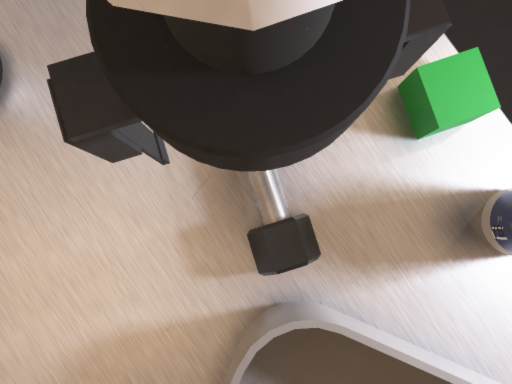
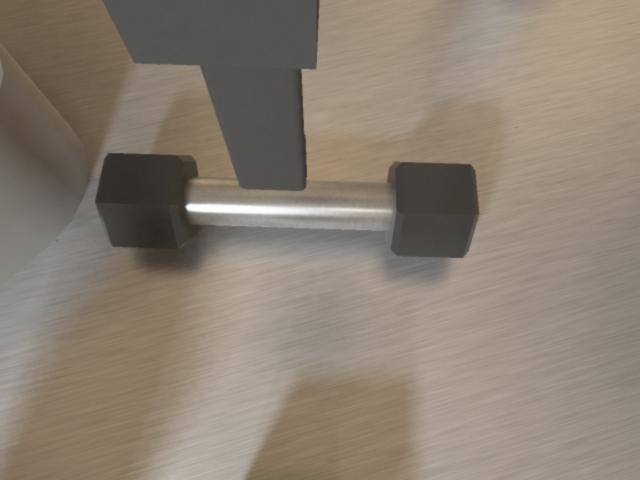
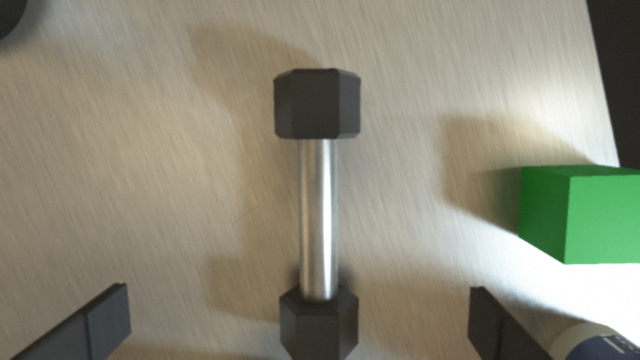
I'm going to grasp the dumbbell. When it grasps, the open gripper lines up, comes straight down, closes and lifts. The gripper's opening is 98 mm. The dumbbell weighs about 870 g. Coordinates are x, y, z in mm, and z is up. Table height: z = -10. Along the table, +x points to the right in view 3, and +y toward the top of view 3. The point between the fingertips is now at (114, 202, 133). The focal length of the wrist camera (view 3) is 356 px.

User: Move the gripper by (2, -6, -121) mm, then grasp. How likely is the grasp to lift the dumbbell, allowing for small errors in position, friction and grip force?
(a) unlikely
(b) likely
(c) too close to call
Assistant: c
